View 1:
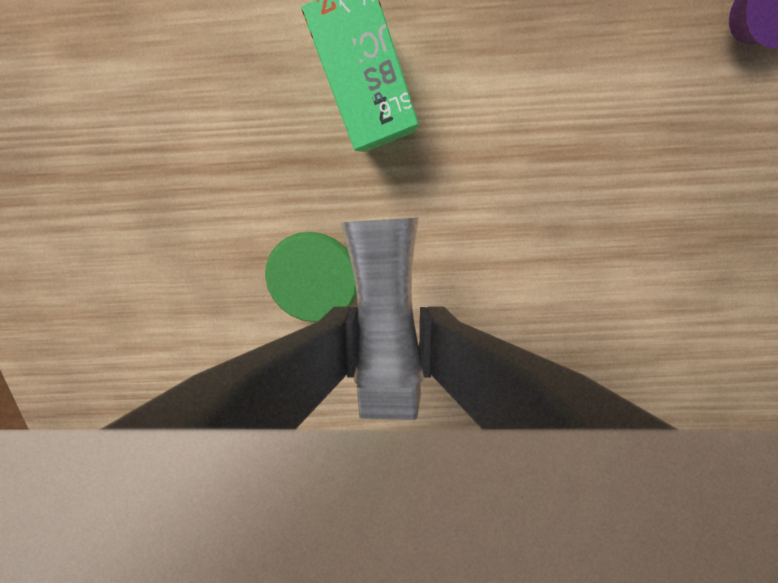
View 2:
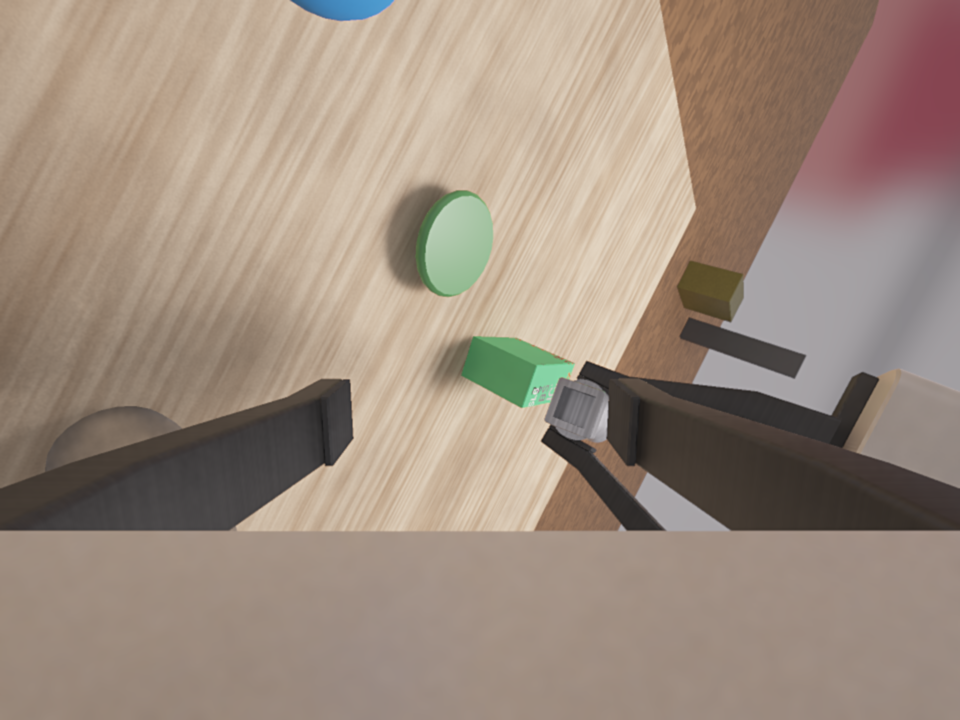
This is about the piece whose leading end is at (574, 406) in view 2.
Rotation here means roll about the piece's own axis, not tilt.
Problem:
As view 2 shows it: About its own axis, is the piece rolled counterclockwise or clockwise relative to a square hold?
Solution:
counterclockwise
